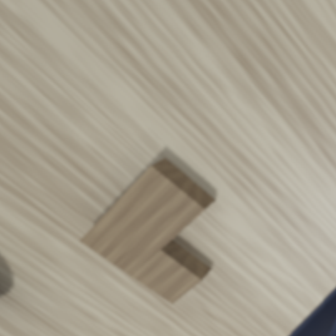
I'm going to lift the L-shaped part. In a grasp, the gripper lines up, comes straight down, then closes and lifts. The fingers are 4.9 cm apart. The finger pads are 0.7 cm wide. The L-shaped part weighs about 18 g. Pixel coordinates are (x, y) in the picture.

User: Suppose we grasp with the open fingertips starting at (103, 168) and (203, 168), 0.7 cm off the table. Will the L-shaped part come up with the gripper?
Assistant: No
